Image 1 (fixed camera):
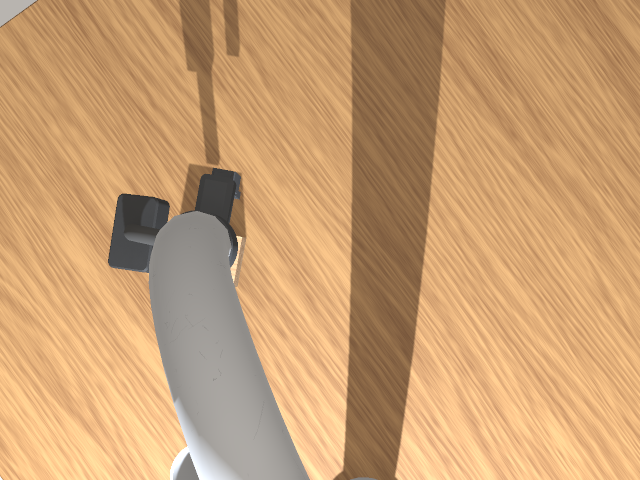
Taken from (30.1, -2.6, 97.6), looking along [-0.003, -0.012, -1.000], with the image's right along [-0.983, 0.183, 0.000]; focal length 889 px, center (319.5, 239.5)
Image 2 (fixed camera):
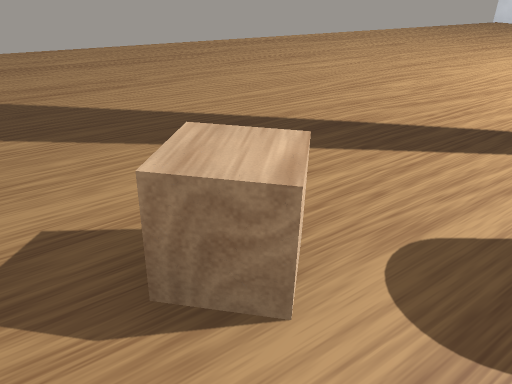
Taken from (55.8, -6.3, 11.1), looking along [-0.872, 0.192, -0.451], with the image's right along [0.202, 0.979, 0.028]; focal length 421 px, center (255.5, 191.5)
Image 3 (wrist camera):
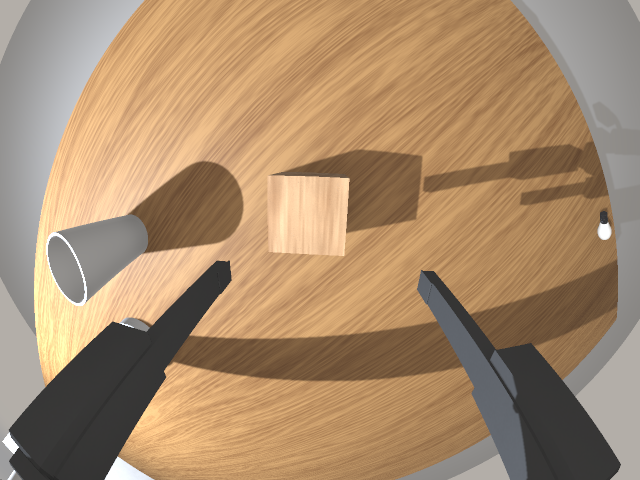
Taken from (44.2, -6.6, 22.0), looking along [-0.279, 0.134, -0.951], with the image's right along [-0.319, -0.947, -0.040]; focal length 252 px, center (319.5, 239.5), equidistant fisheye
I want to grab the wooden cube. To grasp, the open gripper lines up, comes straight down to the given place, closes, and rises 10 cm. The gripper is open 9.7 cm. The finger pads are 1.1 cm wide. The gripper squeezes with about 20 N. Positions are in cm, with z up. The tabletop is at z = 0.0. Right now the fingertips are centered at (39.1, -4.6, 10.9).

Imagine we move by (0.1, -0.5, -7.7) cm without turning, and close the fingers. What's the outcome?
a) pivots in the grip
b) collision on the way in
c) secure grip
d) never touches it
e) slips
c
